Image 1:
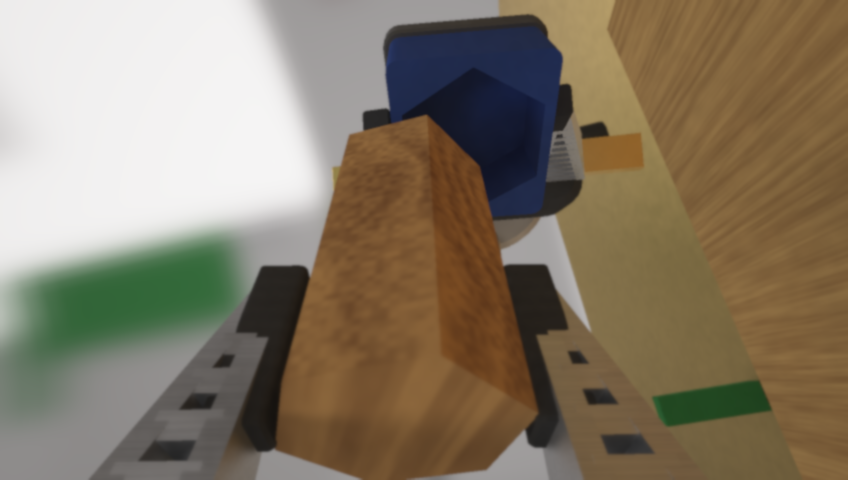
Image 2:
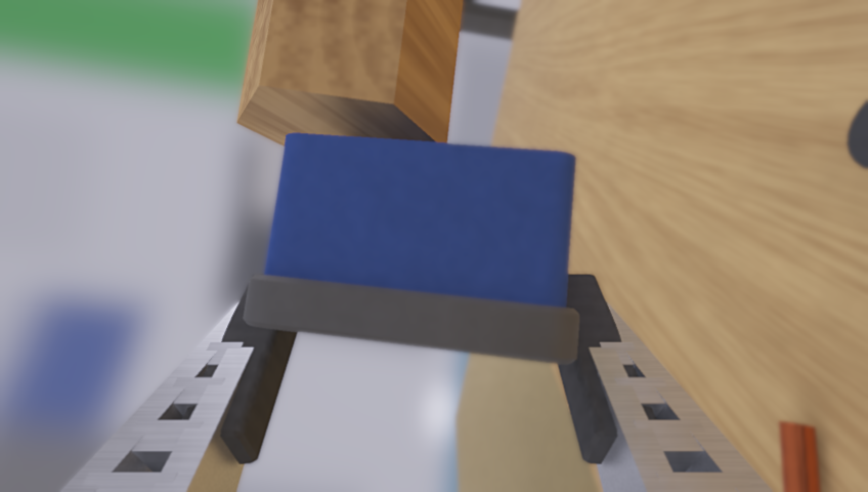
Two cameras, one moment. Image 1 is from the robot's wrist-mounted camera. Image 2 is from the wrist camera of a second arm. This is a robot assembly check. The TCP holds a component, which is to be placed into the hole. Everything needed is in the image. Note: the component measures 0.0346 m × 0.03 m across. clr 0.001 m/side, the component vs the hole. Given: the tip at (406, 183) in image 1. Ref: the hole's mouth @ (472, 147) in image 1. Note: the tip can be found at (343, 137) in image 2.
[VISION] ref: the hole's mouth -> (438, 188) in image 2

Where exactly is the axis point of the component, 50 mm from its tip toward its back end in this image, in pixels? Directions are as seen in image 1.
(402, 373)

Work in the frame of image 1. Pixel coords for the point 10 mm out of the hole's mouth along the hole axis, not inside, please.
(478, 169)

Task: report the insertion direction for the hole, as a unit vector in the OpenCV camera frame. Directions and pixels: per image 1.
[-0.02, -0.65, 0.76]

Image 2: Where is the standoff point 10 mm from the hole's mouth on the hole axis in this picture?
(445, 131)

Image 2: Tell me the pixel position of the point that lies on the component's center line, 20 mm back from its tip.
(358, 25)

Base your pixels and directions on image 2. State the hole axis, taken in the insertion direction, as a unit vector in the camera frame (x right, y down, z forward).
[-0.11, 0.99, -0.12]

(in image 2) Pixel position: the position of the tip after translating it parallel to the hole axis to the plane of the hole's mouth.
(338, 172)

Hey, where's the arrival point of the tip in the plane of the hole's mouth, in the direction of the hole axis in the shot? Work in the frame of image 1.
(407, 170)

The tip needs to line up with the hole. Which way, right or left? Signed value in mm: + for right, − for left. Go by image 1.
16.3

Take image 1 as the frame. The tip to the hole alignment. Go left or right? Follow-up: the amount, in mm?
right, 16.3 mm

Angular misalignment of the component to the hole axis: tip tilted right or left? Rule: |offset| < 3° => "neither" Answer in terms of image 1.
neither

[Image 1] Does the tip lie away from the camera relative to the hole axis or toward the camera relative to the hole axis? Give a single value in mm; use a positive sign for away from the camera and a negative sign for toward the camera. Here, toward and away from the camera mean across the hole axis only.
4.2

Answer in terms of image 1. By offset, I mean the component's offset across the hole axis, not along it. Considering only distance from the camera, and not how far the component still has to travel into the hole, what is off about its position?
It is too far from the camera

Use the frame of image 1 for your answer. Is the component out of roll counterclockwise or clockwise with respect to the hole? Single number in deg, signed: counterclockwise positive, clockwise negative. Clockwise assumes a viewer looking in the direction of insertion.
-20

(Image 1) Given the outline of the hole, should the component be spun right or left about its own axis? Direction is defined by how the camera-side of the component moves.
left

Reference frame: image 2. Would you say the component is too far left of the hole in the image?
Yes

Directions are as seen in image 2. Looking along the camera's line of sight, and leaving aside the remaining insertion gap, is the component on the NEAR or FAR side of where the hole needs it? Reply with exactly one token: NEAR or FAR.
NEAR
